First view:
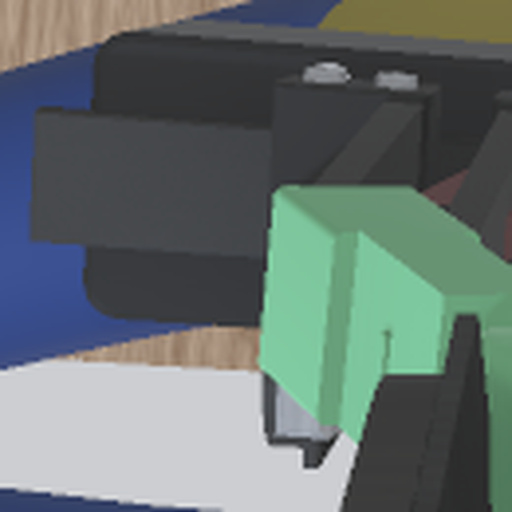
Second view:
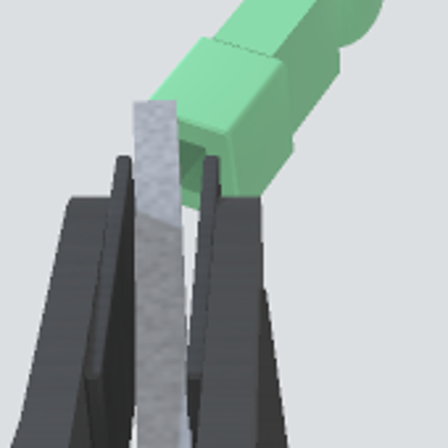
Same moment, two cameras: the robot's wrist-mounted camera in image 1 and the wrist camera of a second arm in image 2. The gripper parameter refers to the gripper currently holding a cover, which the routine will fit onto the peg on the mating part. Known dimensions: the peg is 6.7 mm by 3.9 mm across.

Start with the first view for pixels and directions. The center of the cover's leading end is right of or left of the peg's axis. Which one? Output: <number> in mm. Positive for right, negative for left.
3.7
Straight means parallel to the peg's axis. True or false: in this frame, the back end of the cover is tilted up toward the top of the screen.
False
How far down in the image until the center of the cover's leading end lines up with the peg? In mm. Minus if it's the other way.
8.8
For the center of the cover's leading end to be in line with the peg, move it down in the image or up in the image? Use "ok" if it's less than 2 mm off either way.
Down
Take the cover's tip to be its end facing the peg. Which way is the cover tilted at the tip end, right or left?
Left
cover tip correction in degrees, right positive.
31
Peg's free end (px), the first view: [302, 391]
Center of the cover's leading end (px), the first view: [336, 276]
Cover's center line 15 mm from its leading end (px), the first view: [421, 346]
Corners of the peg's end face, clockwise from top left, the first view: [286, 351], [323, 354], [319, 431], [281, 428]
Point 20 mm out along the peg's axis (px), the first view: [234, 443]
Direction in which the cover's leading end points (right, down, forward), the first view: [-0.53, -0.29, 0.80]
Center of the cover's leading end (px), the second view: [191, 167]
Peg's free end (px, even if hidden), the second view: [156, 126]
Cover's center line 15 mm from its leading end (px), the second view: [264, 74]
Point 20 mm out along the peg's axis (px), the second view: [153, 13]
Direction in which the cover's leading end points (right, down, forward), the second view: [-0.46, 0.65, -0.61]
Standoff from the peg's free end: 5.7 mm
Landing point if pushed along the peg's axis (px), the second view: [192, 202]
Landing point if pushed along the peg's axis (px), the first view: [352, 267]
